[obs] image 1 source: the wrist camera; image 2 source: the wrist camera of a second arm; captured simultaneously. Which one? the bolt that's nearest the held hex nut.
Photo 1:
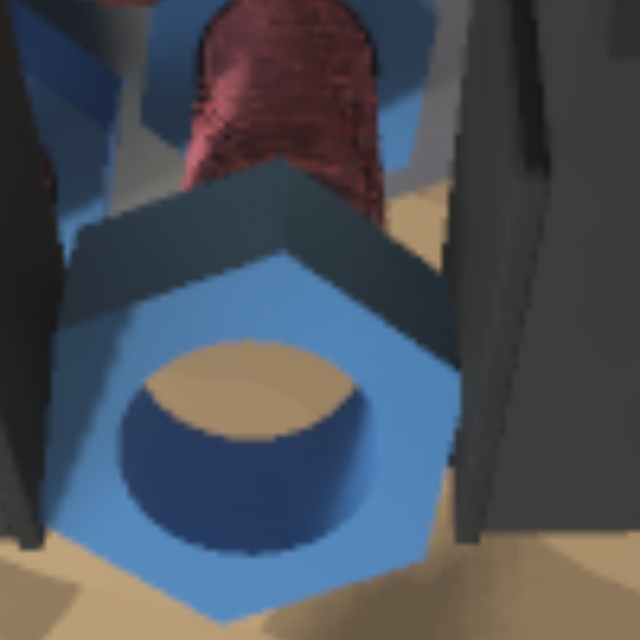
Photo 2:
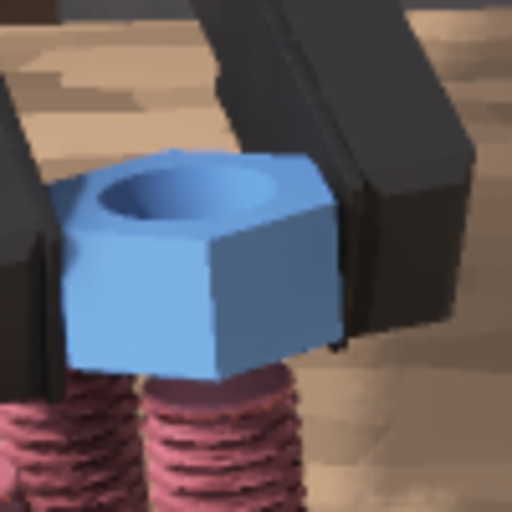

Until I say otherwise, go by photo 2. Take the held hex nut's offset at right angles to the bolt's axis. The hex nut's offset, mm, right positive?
-1 mm
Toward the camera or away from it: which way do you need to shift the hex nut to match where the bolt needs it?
Away
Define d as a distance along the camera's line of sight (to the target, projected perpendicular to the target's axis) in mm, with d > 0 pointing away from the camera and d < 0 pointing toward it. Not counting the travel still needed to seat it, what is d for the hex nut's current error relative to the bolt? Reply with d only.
-4
